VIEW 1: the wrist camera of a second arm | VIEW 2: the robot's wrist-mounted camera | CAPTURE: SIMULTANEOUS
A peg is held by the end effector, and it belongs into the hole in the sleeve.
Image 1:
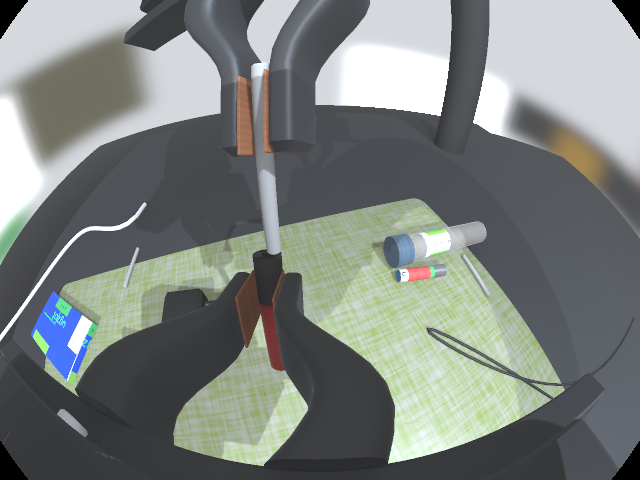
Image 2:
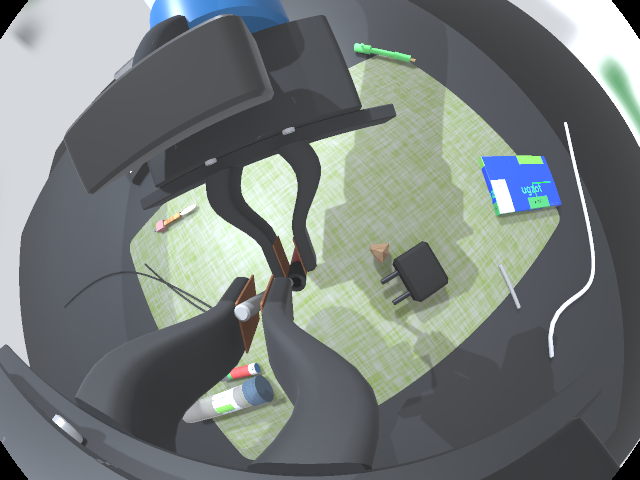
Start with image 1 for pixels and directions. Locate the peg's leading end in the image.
[274, 251]
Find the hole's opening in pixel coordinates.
[266, 253]
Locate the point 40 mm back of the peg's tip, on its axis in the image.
[261, 98]
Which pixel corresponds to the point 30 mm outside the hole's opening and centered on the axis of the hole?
[260, 147]
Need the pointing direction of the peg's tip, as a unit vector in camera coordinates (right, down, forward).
[-0.02, 0.81, 0.59]
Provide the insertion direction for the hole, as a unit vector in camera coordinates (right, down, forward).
[0.01, 0.95, 0.30]
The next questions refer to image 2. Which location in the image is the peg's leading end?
[288, 282]
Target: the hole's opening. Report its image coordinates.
[296, 282]
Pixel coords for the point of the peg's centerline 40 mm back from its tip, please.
[253, 305]
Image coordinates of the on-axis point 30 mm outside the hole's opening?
[290, 324]
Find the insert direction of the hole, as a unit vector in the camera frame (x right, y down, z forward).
[-0.03, -0.26, 0.96]
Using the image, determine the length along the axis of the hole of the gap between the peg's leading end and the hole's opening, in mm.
1 mm
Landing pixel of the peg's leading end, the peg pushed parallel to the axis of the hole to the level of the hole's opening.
[289, 281]
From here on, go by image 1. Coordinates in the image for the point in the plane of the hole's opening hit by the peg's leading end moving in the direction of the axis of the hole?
[274, 255]
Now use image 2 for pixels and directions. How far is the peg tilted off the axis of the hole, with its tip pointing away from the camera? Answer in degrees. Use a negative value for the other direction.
+15
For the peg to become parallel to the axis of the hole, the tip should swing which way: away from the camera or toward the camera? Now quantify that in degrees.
toward, 15°
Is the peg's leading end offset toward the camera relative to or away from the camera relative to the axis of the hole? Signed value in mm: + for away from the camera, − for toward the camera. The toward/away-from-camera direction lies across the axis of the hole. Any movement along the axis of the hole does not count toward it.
0
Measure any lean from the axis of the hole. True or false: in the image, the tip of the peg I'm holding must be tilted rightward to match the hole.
False
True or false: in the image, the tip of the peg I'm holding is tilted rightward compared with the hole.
True
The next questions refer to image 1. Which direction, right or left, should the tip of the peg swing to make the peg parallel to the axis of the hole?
left
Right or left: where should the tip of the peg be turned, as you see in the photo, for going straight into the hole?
left
